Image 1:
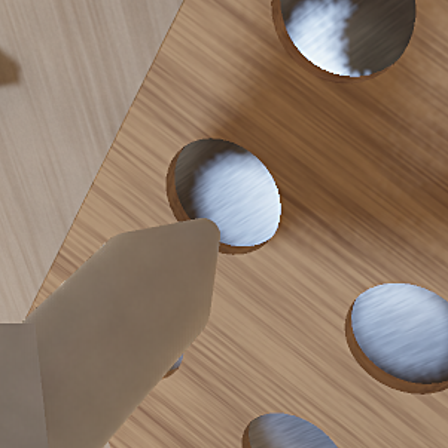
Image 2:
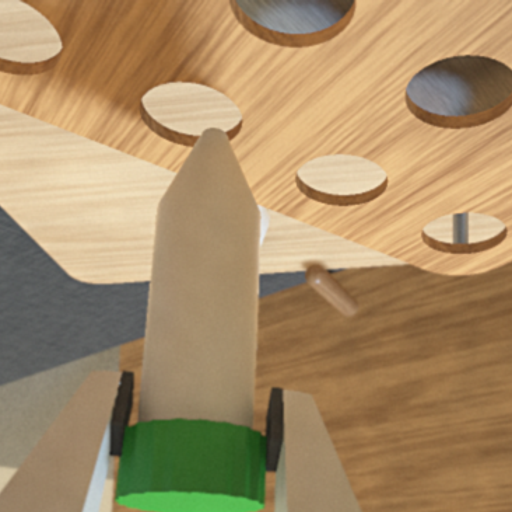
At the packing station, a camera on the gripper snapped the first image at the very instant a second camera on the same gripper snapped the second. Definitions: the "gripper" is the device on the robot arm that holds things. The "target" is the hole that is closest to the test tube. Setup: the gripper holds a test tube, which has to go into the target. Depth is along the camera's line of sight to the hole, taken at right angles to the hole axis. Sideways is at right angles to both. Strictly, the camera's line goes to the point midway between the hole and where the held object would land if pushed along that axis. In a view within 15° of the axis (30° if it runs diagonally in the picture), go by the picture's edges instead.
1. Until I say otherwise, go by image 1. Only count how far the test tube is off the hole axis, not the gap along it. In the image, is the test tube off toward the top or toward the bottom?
Bottom
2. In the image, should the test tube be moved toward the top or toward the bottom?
Top
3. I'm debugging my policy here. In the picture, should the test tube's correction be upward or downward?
Upward
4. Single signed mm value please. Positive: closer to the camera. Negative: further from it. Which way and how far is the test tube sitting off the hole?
-5
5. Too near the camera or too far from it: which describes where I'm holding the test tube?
Too far from it.
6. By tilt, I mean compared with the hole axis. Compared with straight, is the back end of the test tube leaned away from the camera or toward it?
Away from the camera
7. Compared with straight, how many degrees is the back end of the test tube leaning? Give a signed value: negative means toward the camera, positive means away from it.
+3°
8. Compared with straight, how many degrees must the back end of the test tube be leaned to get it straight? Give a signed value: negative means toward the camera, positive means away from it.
-3°
